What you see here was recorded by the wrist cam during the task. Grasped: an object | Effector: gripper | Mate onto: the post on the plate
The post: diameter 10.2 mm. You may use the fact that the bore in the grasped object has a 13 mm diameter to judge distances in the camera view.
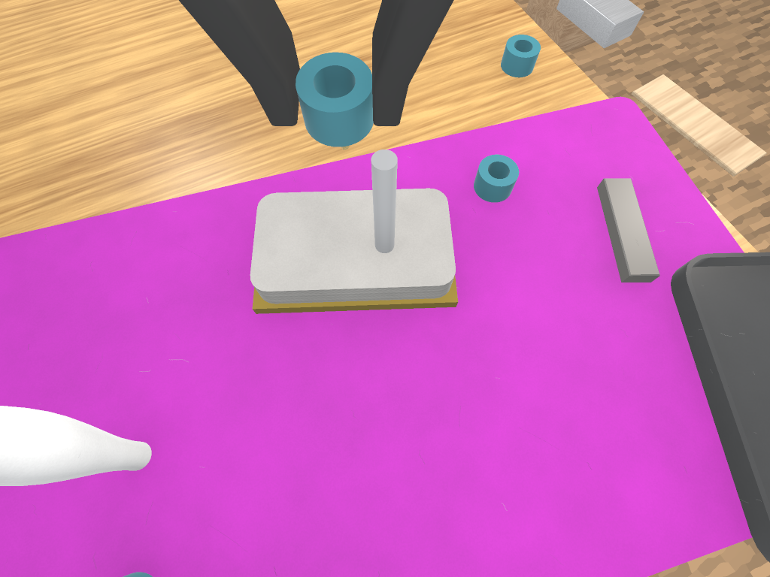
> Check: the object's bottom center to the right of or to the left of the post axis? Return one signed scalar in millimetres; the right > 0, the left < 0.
-15.4
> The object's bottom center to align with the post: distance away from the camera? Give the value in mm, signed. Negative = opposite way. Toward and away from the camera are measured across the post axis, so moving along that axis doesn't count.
-2.3
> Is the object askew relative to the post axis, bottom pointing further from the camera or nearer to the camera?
further
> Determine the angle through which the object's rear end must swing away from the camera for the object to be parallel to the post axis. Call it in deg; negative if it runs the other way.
4.3
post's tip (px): (384, 159)
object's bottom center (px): (339, 118)
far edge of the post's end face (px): (383, 149)
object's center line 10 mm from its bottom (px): (336, 96)
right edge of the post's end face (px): (397, 158)
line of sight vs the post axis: 40.9°
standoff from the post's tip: 19.4 mm
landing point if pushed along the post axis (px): (344, 157)
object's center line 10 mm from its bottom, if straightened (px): (336, 94)
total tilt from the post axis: 4.3°
